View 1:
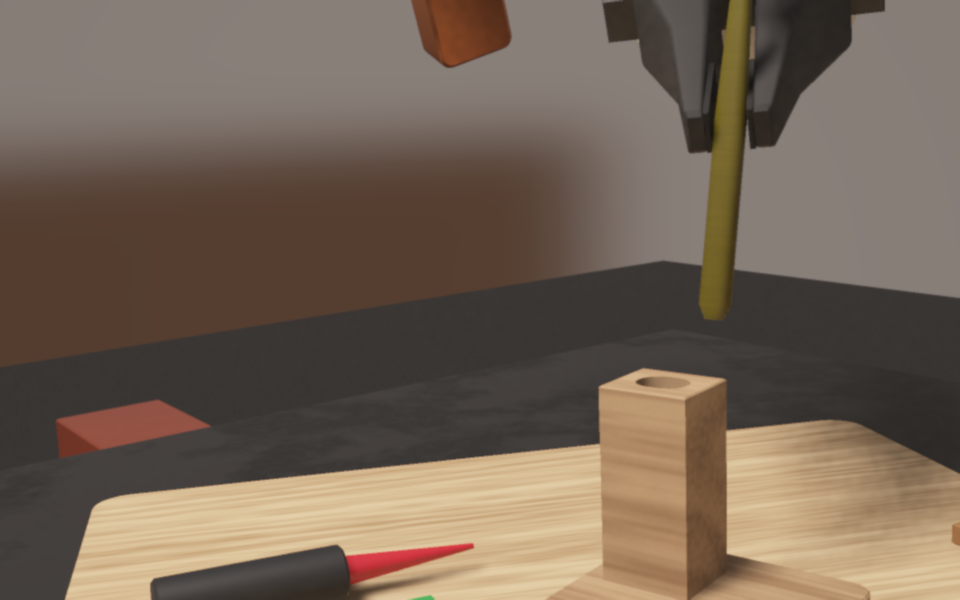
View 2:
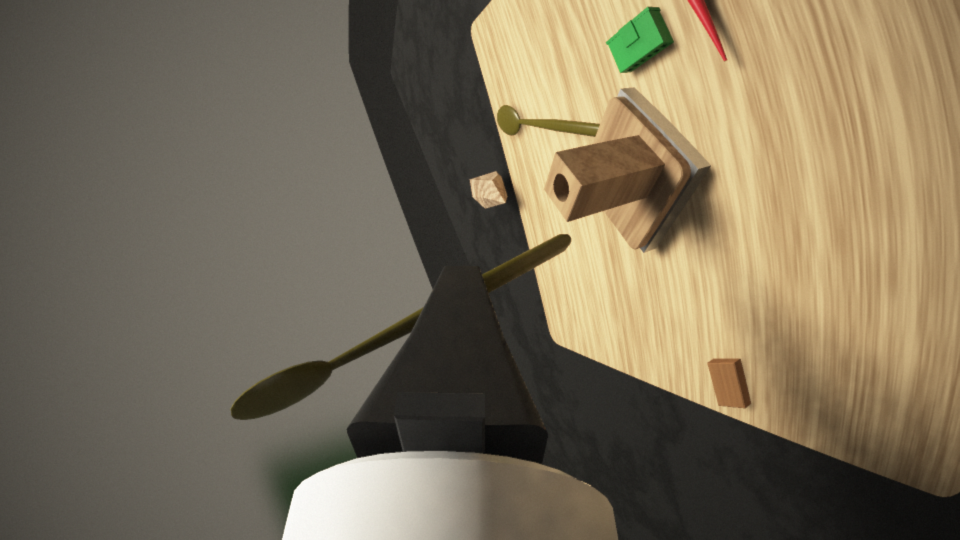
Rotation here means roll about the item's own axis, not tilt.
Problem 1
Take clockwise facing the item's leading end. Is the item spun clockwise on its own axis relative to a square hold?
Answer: No
